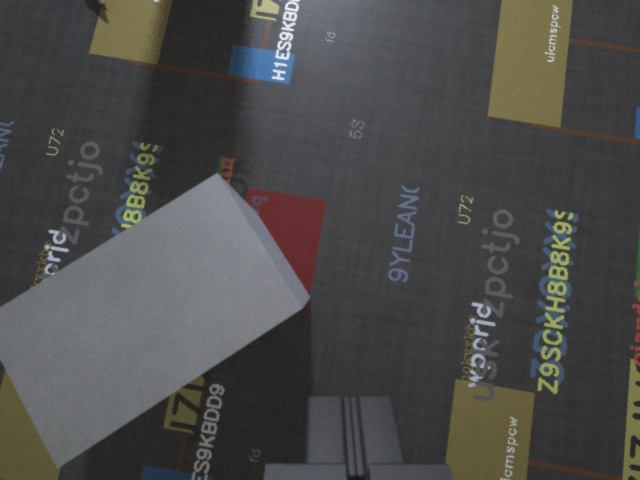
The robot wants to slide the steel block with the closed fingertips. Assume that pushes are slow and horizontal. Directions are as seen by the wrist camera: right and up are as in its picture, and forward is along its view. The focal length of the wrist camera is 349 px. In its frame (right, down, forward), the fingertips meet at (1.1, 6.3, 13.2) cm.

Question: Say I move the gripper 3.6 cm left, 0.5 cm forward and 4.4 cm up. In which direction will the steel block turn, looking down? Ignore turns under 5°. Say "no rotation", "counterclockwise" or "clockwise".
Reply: counterclockwise

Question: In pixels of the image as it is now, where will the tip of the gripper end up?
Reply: (255, 286)

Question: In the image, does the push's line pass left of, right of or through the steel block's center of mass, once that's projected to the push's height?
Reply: Right of it
